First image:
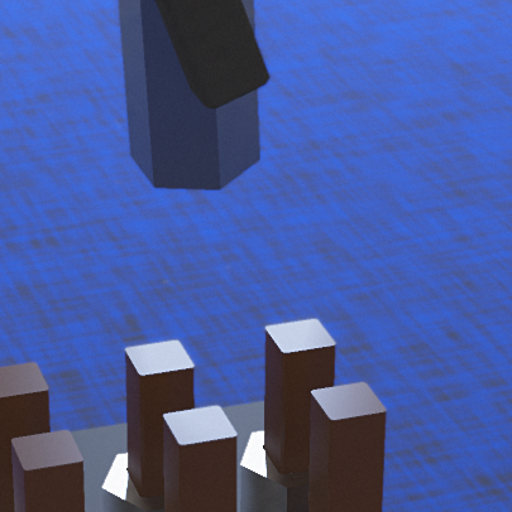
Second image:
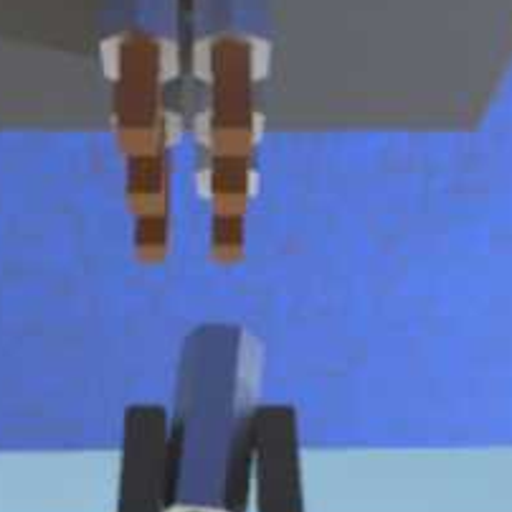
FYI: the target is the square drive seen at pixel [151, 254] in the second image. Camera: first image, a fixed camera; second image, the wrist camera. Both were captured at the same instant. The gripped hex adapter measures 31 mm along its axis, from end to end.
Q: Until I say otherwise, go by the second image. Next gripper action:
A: Swing the gripped hex adapter's back end 6.4° right and 4.6° away from the camera, pivoting on its leading end. Roll it 25.7° counterclockwise, as seen from its back end. Move the gripped hex adapter 13.0 mm left and 13.2 mm away from the camera. Then push it straight on.
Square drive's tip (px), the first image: (348, 400)
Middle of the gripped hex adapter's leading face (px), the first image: (195, 160)
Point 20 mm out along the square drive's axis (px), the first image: (353, 233)
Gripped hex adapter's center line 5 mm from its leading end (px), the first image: (192, 120)
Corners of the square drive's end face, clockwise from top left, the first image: (309, 390), (365, 381), (387, 411), (331, 420)
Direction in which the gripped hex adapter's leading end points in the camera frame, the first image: [0.10, 0.84, 0.53]
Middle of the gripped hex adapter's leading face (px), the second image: (222, 341)
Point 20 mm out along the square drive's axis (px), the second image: (149, 349)
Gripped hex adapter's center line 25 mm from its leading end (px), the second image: (206, 481)
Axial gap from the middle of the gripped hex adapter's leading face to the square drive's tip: 24.3 mm
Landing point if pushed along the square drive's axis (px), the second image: (222, 217)
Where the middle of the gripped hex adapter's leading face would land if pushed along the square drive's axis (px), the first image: (196, 357)
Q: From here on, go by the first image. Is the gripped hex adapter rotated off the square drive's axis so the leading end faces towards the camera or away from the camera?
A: Away
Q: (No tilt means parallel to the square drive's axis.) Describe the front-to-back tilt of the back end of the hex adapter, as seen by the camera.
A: Leaning toward the camera
